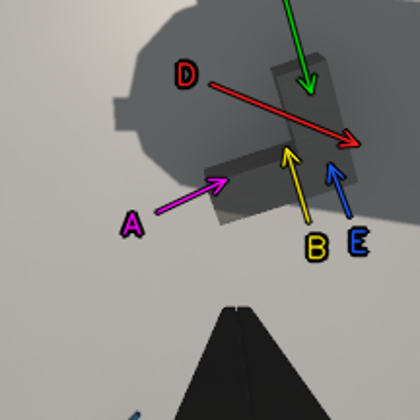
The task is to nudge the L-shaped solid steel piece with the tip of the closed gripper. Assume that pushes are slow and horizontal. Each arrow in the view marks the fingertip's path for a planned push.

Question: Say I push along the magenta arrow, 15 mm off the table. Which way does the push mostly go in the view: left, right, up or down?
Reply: right

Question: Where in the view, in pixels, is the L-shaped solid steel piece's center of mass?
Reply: (288, 150)

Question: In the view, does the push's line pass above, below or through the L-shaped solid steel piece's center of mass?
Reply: Through it

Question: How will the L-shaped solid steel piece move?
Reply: It slides along with almost no turn.
